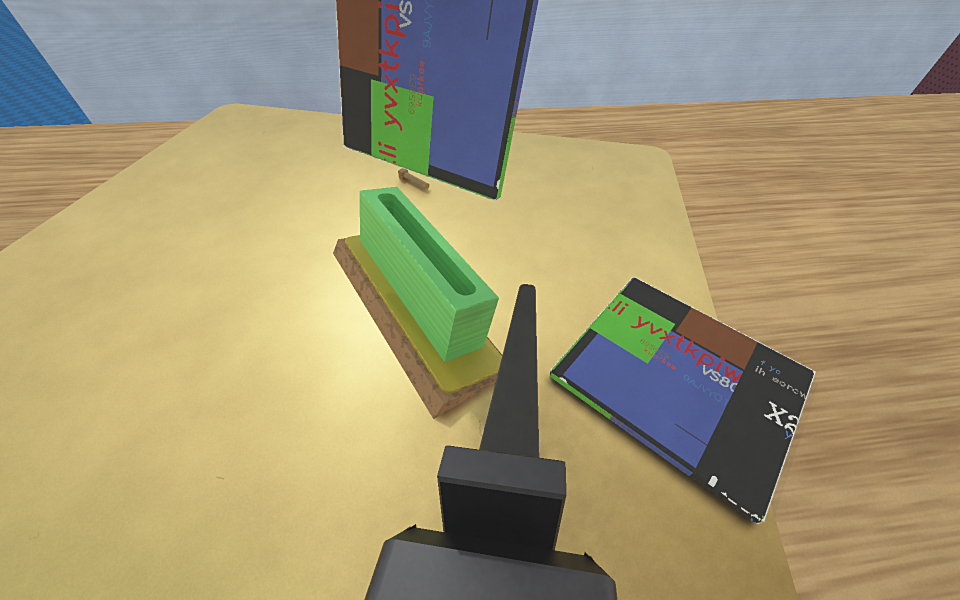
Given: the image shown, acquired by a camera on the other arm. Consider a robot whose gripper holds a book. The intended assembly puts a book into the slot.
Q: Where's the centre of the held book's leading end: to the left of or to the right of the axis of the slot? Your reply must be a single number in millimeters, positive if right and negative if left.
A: -6
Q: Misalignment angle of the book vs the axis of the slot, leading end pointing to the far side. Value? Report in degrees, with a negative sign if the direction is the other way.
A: -5.6
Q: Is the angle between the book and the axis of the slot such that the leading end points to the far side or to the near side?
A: Near side
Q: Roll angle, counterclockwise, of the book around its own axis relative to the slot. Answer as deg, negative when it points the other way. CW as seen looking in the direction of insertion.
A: 25.7
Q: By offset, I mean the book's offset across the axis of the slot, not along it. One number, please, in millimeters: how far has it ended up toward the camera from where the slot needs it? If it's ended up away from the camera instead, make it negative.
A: -9 mm
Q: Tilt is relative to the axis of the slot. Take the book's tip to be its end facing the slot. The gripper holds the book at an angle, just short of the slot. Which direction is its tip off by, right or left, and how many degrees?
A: Right, 2.3 degrees
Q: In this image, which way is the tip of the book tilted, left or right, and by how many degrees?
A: Right, 2.3 degrees
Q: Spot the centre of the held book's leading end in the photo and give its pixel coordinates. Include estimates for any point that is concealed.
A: [416, 171]
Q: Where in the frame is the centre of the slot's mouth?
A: [421, 237]
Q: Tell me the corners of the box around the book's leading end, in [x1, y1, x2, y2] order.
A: [345, 146, 497, 200]
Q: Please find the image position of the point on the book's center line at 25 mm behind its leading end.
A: [420, 114]
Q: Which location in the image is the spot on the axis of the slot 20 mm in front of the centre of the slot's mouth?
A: [425, 202]
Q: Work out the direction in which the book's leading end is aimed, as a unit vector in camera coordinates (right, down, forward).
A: [-0.15, 0.80, 0.58]
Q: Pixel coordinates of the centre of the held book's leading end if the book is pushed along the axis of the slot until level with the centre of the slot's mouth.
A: [411, 226]
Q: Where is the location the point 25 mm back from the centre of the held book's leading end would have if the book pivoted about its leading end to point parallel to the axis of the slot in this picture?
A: [422, 116]
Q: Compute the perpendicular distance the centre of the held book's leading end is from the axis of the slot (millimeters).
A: 11 mm
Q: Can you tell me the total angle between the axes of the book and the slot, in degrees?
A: 6.0°
